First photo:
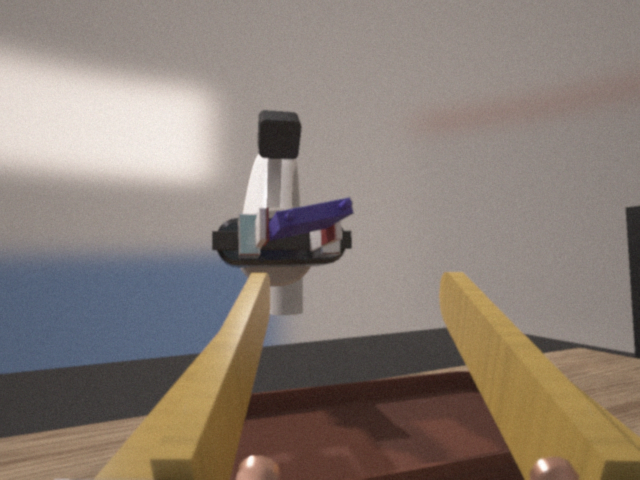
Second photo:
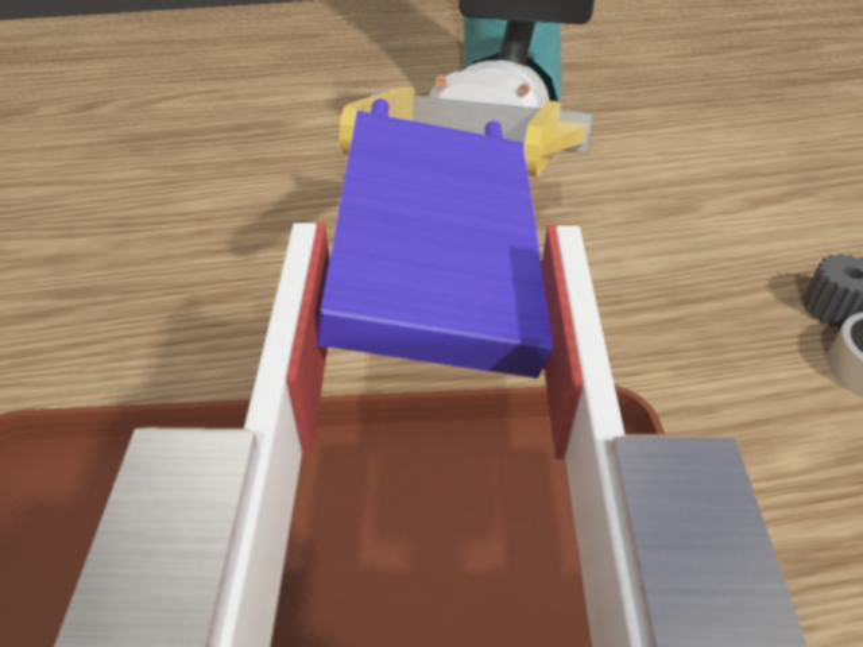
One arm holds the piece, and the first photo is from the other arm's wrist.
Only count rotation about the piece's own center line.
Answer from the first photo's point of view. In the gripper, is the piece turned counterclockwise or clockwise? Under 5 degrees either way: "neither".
Counterclockwise

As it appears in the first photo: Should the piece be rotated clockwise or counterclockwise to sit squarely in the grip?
Clockwise
